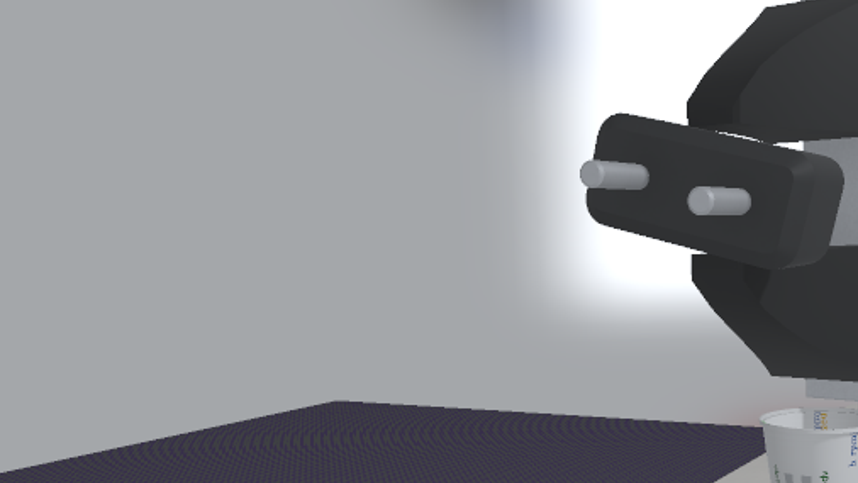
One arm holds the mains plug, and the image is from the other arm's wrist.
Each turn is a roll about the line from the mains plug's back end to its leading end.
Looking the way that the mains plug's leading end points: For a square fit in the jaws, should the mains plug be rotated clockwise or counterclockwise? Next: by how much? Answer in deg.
15° clockwise

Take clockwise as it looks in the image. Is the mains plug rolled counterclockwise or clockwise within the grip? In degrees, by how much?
15° clockwise

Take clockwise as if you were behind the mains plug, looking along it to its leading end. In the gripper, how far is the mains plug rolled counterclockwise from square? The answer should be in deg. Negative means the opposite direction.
15
